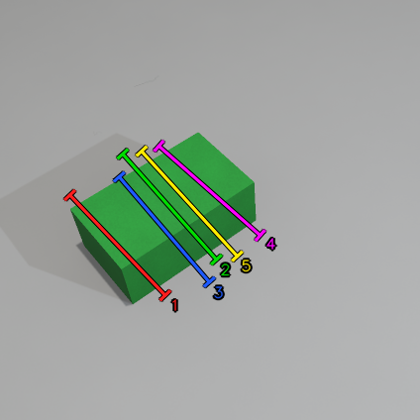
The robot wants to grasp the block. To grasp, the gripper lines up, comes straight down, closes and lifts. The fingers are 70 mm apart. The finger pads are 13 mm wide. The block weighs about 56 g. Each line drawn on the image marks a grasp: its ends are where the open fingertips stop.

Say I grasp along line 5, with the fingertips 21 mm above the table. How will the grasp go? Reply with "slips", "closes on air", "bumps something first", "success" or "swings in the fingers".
success
